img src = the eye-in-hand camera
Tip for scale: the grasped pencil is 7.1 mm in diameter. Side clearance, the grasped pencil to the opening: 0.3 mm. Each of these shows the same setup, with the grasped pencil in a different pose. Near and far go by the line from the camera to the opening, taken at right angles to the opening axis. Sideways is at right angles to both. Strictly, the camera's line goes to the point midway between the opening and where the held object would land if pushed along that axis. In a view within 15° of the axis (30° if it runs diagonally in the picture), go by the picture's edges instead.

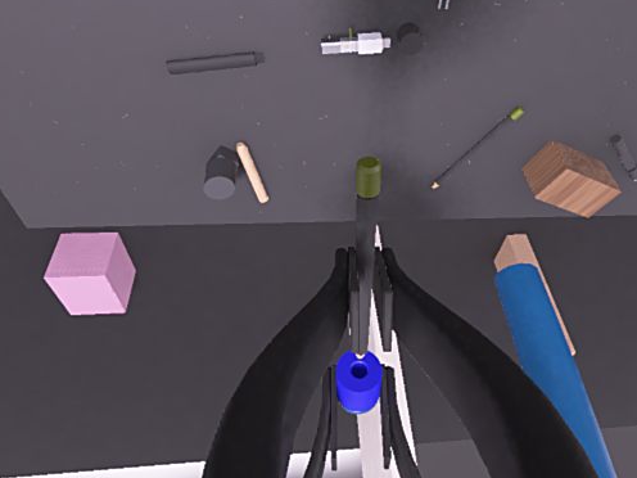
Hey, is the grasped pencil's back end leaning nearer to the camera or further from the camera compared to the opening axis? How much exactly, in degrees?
0°
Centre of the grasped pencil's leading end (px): (359, 359)
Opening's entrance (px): (359, 369)
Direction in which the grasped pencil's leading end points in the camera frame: [-0.02, 0.70, 0.71]

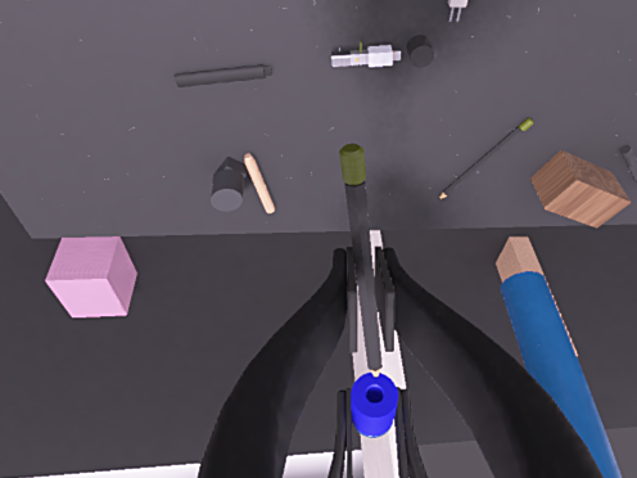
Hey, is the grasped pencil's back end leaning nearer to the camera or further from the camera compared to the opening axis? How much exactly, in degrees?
7° further
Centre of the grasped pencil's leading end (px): (376, 377)
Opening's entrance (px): (374, 394)
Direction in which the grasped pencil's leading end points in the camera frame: [0.09, 0.79, 0.60]

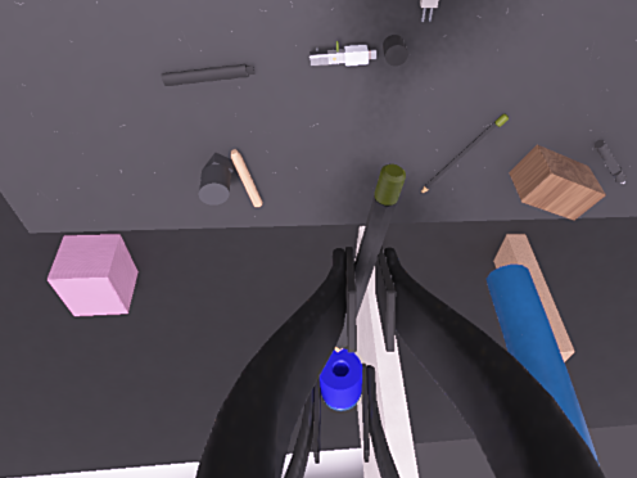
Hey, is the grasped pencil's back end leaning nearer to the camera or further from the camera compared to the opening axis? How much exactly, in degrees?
3° nearer
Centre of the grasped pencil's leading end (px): (336, 351)
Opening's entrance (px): (340, 368)
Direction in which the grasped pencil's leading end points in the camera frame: [-0.17, 0.65, 0.74]

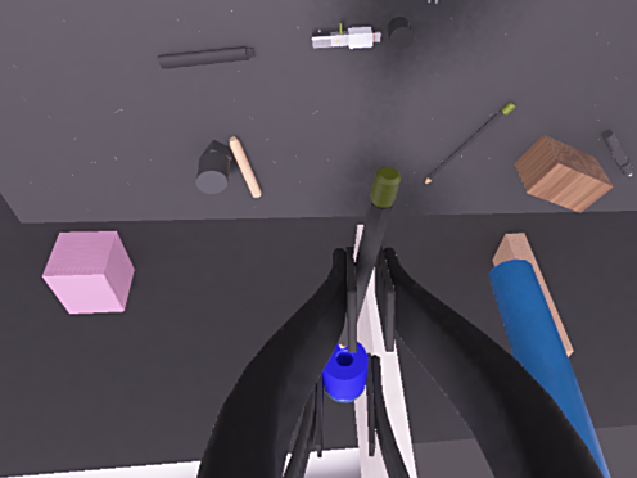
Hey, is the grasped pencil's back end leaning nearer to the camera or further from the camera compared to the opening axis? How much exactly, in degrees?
5° nearer
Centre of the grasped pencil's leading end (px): (341, 348)
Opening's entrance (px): (344, 358)
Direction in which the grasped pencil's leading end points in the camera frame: [-0.14, 0.64, 0.76]

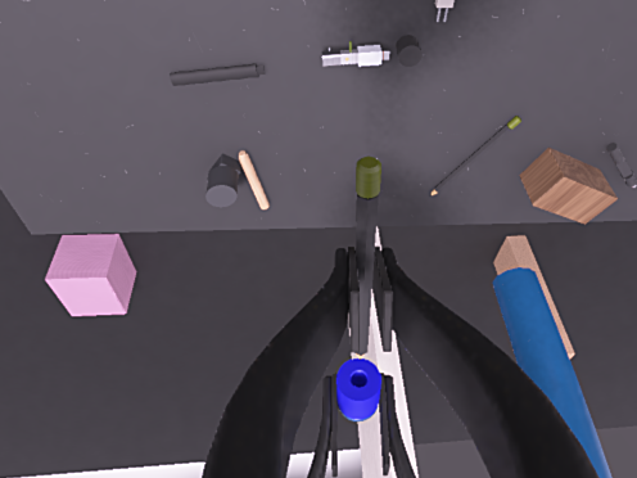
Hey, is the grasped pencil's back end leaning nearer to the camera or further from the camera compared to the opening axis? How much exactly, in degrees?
0°
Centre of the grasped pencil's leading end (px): (359, 359)
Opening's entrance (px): (359, 378)
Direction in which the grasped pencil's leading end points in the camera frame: [-0.02, 0.70, 0.71]

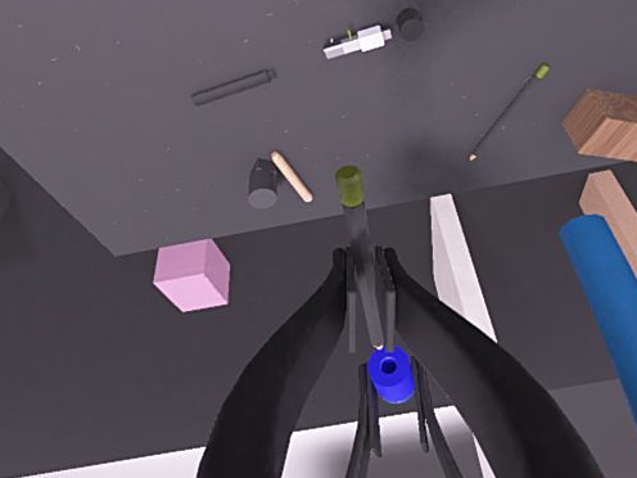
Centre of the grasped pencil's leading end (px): (379, 349)
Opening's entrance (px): (388, 365)
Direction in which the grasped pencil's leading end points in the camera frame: [0.11, 0.64, 0.76]

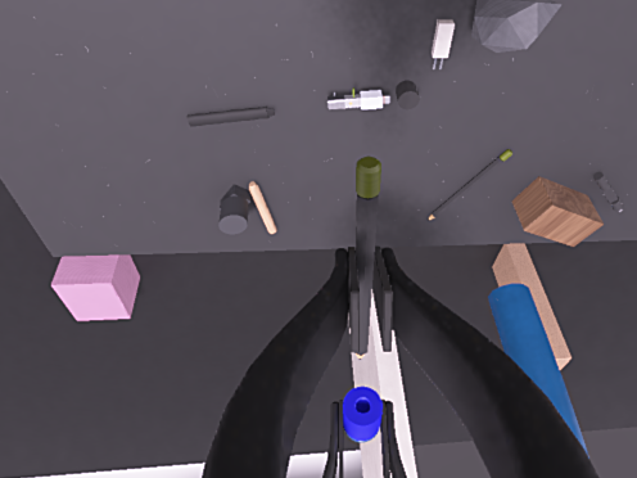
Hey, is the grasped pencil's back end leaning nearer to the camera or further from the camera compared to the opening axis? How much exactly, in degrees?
0°
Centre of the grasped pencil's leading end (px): (359, 359)
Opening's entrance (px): (362, 405)
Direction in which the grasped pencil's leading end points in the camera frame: [-0.02, 0.70, 0.71]

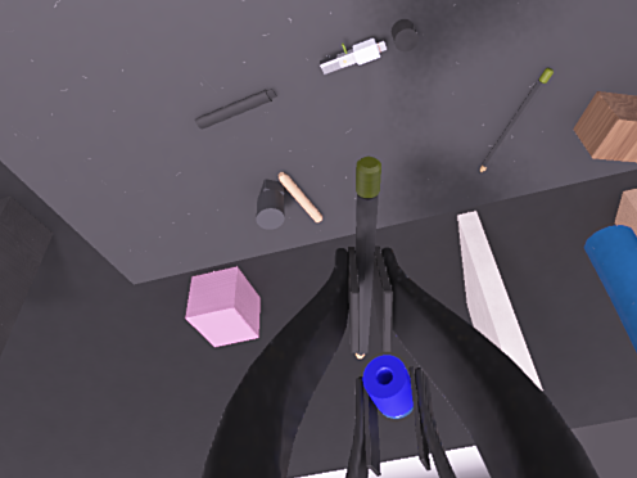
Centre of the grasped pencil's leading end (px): (359, 359)
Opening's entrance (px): (384, 376)
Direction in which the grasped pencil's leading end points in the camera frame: [-0.02, 0.70, 0.71]
